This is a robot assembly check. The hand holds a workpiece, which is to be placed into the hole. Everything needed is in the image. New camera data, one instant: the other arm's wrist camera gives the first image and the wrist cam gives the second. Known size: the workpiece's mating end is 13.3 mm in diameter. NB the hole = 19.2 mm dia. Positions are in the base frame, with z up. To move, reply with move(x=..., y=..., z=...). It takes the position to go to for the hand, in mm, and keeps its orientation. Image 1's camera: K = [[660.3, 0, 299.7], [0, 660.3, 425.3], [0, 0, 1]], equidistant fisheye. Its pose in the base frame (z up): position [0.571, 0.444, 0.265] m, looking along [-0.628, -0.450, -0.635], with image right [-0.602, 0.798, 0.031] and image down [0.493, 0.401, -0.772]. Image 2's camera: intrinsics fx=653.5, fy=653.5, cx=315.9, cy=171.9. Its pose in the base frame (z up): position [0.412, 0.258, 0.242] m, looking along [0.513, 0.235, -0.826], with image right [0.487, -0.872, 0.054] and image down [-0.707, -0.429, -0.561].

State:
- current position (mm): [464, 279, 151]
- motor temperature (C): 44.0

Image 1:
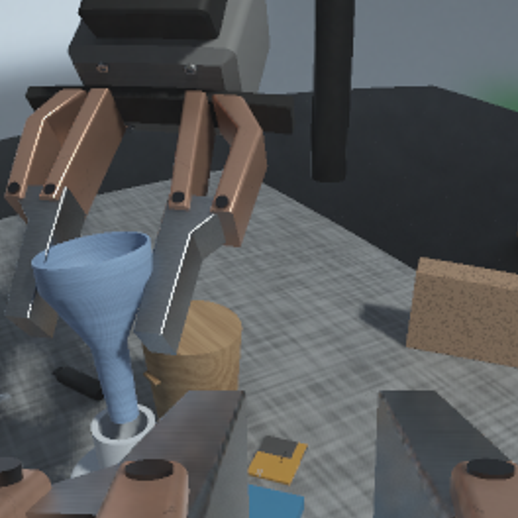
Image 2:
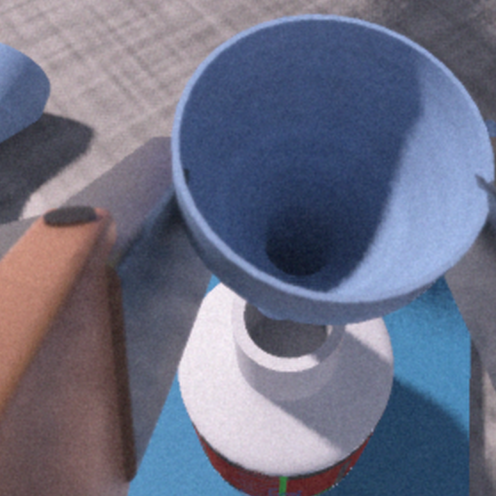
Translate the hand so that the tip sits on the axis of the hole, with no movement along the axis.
move(x=463, y=276, z=151)
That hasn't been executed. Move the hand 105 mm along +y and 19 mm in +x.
move(x=483, y=384, z=151)
